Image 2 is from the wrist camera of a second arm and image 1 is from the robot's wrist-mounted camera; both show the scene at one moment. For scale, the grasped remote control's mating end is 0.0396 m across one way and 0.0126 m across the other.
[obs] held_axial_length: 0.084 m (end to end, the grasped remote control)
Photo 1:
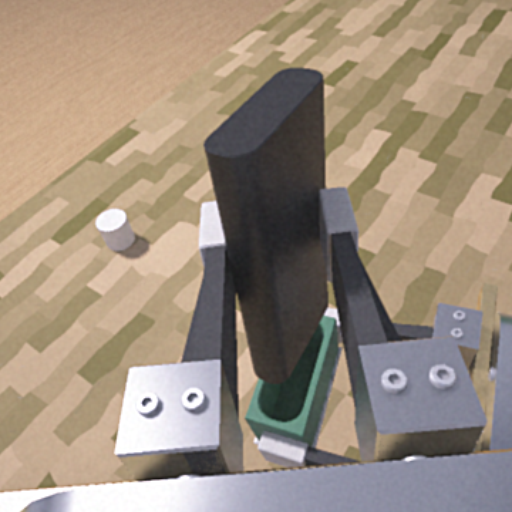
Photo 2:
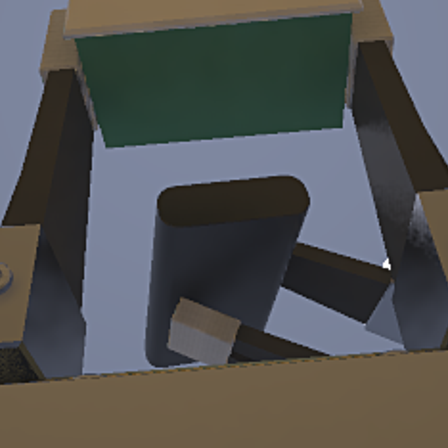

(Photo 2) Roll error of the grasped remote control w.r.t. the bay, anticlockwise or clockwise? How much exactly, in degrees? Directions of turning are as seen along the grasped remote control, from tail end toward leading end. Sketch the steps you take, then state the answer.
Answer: Across its leading end, its midline runs from [157, 208] to [308, 191]
Matched to the bay, that would run from [156, 198] to [311, 201]
So it's rolled about 9° clockwise
=> 9 deg clockwise

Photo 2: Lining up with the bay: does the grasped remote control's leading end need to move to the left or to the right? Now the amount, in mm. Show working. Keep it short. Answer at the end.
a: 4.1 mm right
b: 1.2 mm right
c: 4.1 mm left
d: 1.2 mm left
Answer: Leading end at [234, 199], bay at [220, 100]
Gap along the axis ≈ 32.5 mm
Pushed straight in, it lands at [227, 112]
Its miss has a component of 5.5 px to the right
Scale that way ≈ 4.5 px/mm
Offset = 5.5 / 4.5 = 1.2 mm
=> d

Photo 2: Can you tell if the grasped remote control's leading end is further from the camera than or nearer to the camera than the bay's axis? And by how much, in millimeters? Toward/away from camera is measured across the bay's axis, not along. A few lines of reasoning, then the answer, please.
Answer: Photo 2: leading end at [234, 199], bay at [220, 100]
Photo 1: leading end at [292, 335], bay at [292, 365]
Let g be the gap along the axis, d the offset away from photo 2's camera, and s the offset to the right in photo 2
s ≈ 1.2 mm
In photo 2 it looks 25.5 mm out along the axis: 0.7 g - 0.72 d = 25.5
In photo 1 it looks 9.8 mm out along the axis: 0.39 g + 0.48 d - 0.79 s = 9.8
Solving: g = 32.4 mm, d = -3.9 mm
=> 3.9 mm nearer

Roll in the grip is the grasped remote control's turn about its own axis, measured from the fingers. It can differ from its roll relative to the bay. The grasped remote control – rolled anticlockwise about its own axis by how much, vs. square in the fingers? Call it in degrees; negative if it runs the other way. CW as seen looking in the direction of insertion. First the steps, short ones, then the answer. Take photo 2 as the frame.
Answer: Across its leading end, its midline runs from [157, 208] to [308, 191]
Square in the fingers, that would run from [163, 173] to [309, 227]
So it's rolled about 32° clockwise
=> -32
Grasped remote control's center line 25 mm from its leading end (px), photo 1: [287, 286]
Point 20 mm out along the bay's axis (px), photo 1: [286, 344]
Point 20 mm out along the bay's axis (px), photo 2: [225, 156]
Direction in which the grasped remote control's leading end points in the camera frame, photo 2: [0.10, -0.72, -0.69]
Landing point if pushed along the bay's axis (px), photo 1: [301, 371]

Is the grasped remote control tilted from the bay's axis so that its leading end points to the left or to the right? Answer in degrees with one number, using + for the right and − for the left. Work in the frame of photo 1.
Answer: -4

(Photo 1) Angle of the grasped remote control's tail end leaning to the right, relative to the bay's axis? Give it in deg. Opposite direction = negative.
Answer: 4
